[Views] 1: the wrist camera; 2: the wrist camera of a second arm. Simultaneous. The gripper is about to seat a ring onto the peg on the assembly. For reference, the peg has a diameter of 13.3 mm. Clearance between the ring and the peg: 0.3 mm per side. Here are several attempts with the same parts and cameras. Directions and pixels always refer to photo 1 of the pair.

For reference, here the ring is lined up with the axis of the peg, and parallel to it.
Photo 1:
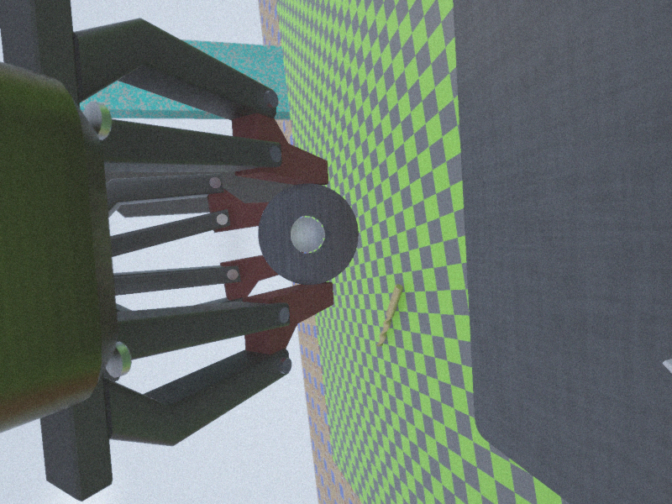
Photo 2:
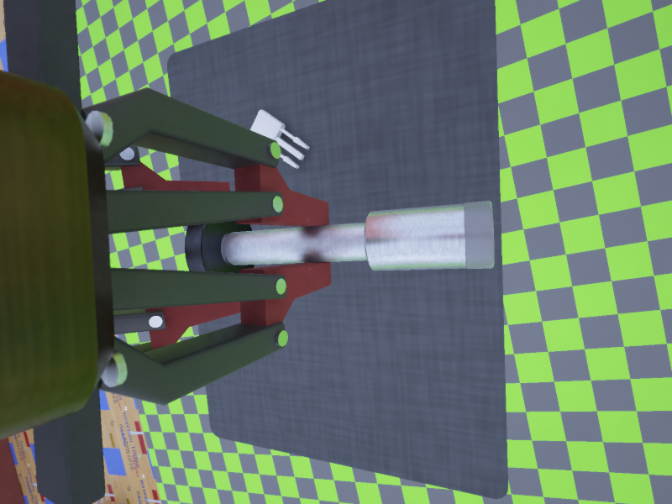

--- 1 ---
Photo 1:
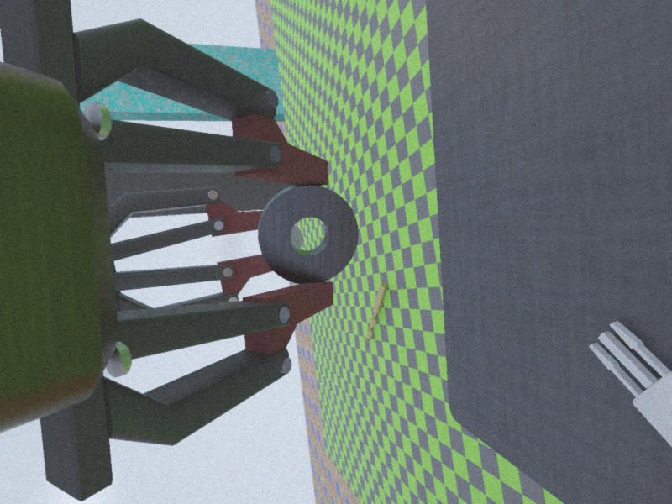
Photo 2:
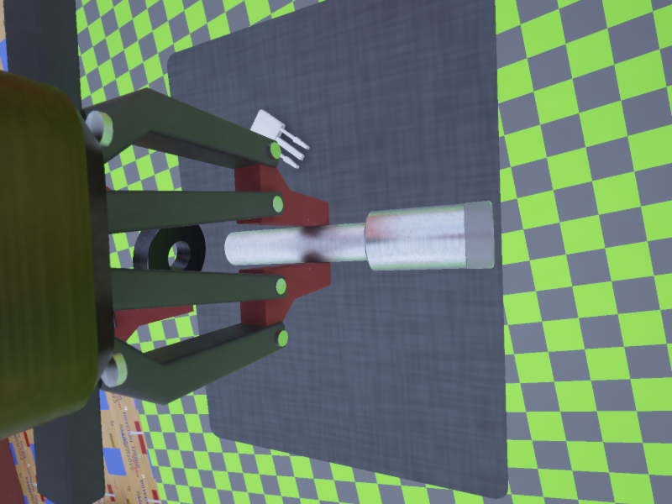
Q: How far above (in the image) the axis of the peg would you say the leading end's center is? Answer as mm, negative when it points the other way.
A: 2.5
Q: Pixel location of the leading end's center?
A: (306, 232)
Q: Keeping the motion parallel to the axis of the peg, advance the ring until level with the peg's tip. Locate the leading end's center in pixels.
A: (295, 233)
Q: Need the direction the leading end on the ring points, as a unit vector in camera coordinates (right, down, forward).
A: [-0.23, -0.27, 0.94]

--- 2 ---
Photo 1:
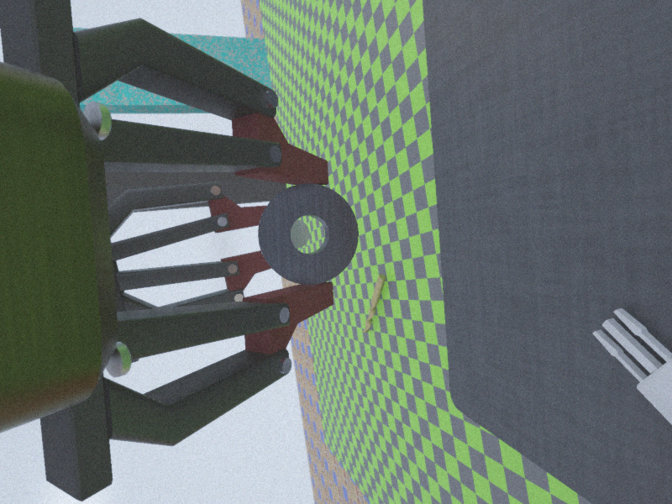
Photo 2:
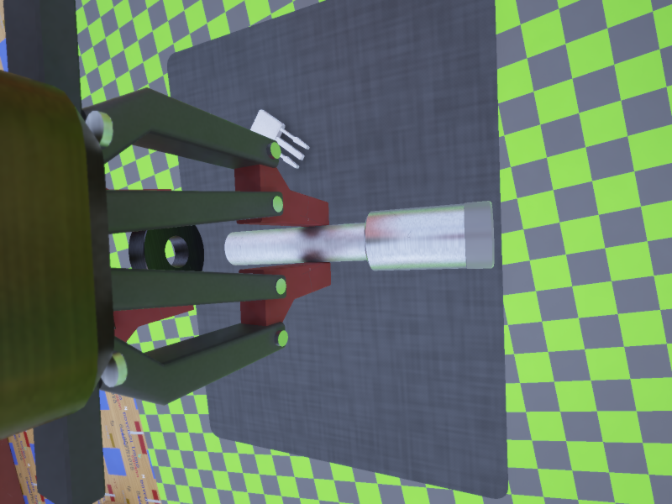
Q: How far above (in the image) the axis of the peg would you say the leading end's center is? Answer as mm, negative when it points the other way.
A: 0.0
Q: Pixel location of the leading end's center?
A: (306, 234)
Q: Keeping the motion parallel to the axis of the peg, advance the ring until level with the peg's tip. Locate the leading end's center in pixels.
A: (294, 234)
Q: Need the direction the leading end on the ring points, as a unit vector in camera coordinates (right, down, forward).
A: [-0.23, -0.06, 0.97]

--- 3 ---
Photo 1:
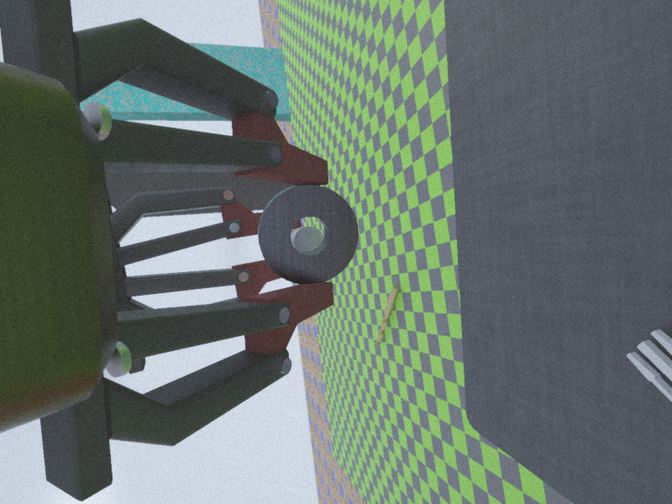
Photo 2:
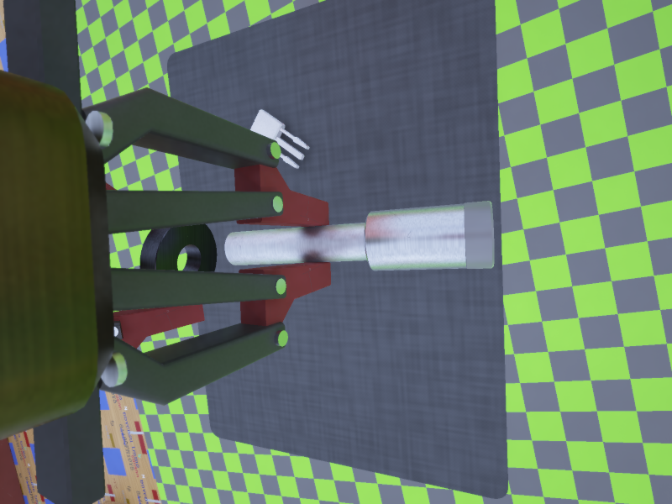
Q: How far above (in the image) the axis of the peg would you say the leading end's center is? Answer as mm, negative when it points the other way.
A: 3.5
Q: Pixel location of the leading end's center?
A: (306, 233)
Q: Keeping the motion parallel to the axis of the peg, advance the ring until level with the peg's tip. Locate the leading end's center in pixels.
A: (299, 233)
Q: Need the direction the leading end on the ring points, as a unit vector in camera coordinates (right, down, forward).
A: [-0.24, -0.22, 0.95]
